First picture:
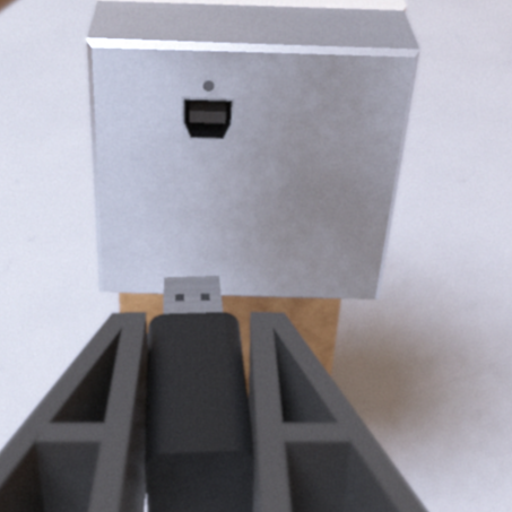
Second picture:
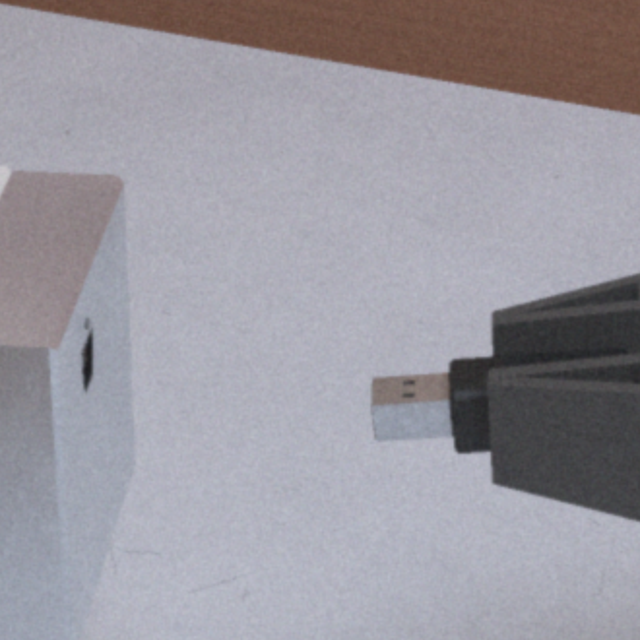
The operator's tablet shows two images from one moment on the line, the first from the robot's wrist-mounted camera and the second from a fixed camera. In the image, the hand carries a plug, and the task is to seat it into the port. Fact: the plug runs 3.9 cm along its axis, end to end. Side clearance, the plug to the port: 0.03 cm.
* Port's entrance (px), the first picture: (207, 119)
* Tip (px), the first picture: (191, 296)
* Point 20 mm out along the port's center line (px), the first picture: (205, 178)
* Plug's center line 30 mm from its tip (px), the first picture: (198, 436)
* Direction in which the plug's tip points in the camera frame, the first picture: [-0.05, -0.48, 0.88]
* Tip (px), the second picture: (373, 411)
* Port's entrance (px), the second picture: (87, 362)
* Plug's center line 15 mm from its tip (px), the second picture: (471, 405)
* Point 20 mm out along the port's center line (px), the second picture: (218, 368)
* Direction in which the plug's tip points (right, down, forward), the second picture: [-1.00, 0.07, 0.04]
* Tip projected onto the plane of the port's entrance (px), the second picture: (87, 398)
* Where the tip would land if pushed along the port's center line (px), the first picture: (198, 145)
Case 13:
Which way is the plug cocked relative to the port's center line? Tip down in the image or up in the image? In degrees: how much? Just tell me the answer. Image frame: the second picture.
Down, 7°
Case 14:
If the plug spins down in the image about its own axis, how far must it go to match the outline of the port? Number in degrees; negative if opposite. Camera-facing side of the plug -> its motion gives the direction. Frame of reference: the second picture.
-2
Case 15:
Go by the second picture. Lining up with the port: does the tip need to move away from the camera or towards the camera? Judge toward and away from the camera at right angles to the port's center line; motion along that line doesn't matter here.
Towards
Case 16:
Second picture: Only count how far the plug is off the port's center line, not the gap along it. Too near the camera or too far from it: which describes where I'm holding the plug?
Too far from it.
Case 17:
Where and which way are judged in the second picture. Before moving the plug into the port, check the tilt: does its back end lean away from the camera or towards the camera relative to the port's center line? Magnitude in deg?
Towards, 1°
